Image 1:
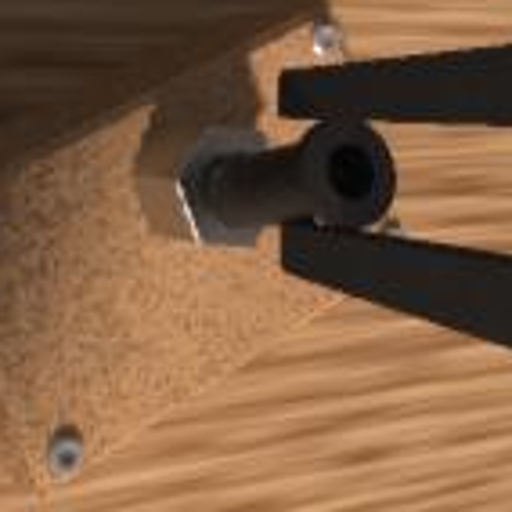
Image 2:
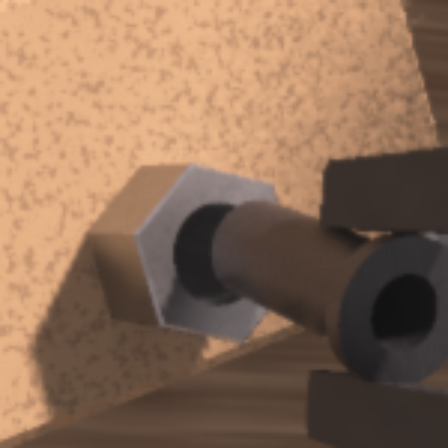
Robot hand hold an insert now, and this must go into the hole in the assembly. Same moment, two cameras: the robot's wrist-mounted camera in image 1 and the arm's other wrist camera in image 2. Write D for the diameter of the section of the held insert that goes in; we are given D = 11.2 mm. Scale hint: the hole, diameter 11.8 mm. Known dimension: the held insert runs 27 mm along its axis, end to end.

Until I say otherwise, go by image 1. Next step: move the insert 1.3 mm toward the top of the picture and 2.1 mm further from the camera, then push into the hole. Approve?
Not yet. Tilt the insert's back end 11° toward the bottom of the picture and 5° further from the camera, pivoting on its tip. Then make that move, and push it straight in.
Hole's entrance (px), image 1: (232, 186)
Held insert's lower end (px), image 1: (236, 195)
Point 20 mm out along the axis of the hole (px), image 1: (319, 197)
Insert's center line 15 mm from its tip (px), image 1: (296, 183)
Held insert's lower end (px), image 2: (254, 248)
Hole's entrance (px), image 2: (219, 254)
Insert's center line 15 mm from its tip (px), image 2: (332, 281)
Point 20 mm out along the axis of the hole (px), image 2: (315, 260)
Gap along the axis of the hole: 3.9 mm
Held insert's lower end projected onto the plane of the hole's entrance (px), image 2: (237, 247)
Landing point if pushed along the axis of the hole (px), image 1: (221, 193)
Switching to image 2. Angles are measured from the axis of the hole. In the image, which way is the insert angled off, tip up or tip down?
Tip up
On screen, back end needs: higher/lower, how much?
Higher, 12°
